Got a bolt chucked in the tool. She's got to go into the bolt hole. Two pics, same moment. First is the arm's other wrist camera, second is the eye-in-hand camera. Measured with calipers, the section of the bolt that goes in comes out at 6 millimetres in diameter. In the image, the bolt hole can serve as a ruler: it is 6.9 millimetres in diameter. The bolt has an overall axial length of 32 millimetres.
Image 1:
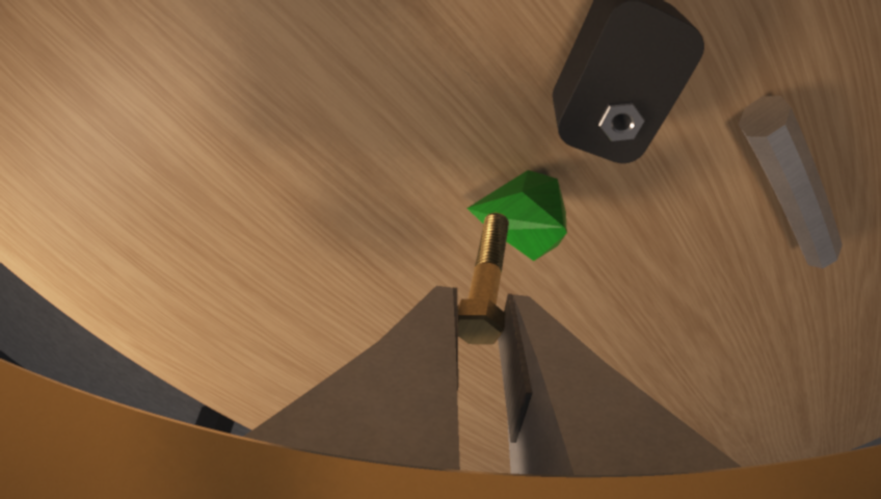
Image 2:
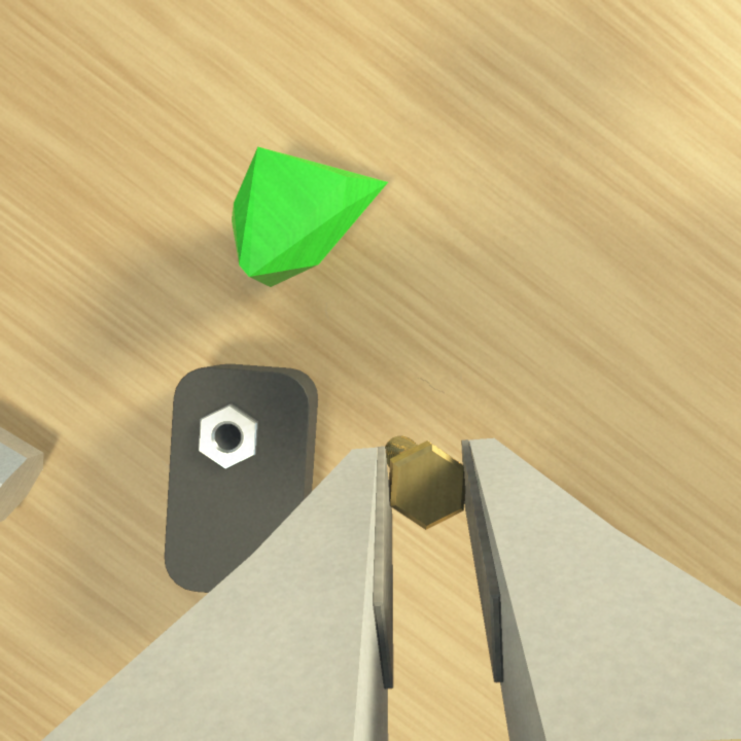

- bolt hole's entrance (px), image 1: [622, 123]
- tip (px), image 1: [496, 221]
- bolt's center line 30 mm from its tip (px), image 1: [477, 325]
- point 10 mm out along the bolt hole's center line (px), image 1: [628, 138]
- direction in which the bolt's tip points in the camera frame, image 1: [0.20, -0.69, 0.69]
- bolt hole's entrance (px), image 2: [227, 437]
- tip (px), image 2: [400, 452]
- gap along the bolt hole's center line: 58.4 mm
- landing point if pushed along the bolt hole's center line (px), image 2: [393, 415]
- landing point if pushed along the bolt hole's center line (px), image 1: [500, 104]
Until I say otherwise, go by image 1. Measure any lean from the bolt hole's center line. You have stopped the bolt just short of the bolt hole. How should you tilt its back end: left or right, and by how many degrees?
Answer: Right, 5°
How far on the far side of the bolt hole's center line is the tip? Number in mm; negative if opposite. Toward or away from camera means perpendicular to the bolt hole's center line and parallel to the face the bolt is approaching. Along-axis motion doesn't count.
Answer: -15.4
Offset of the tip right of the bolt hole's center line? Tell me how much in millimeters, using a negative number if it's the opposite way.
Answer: -39.4
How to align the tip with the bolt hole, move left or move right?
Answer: right
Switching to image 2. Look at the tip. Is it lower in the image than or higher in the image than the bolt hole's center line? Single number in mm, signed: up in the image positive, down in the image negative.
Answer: 5.6
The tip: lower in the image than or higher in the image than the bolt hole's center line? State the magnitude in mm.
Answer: higher, 5.6 mm
